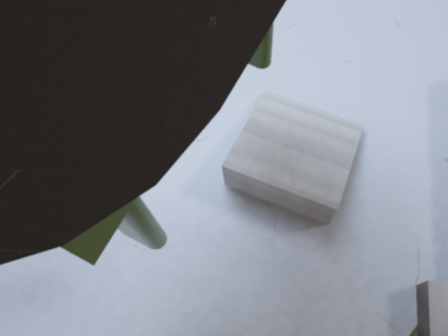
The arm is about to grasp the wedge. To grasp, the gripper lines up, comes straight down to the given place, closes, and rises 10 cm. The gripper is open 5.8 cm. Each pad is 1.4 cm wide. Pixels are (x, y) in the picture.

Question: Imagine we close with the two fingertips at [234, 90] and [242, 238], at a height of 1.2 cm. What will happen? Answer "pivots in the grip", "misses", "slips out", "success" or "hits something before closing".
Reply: slips out
